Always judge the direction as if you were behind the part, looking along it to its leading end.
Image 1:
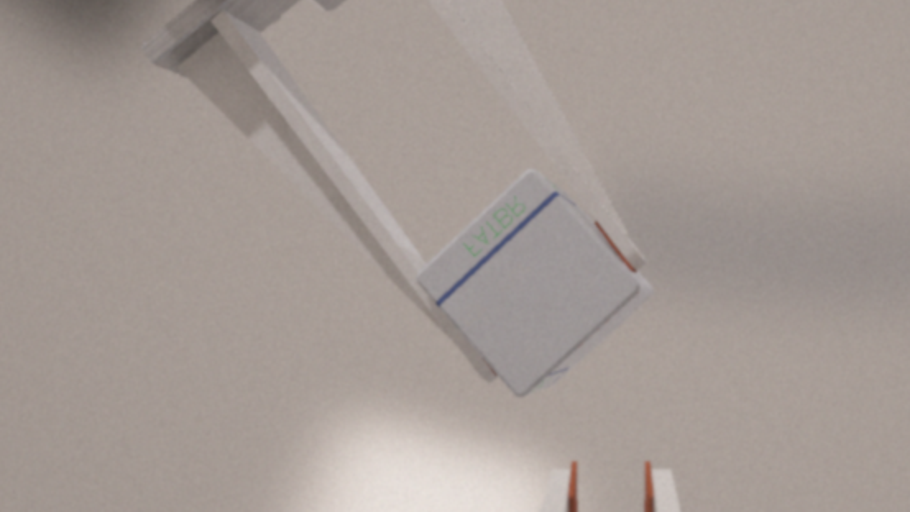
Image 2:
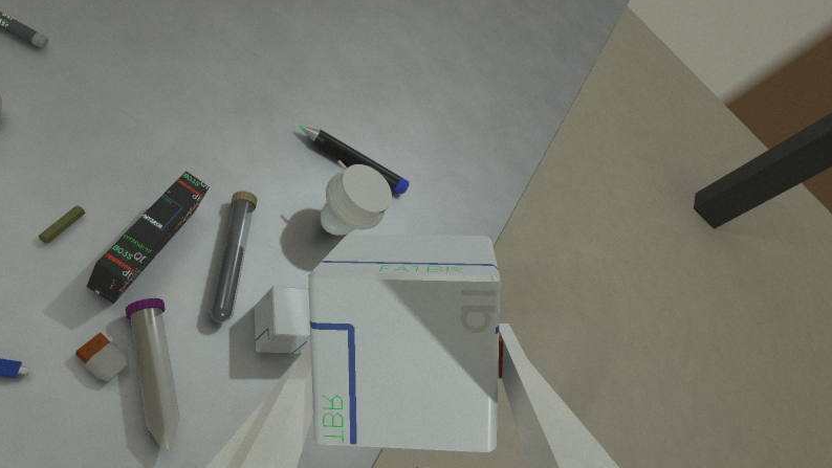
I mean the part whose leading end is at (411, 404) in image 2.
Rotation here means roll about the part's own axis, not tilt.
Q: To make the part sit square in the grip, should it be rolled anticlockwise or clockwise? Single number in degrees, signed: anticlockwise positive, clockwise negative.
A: 5
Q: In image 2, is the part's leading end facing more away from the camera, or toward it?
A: away
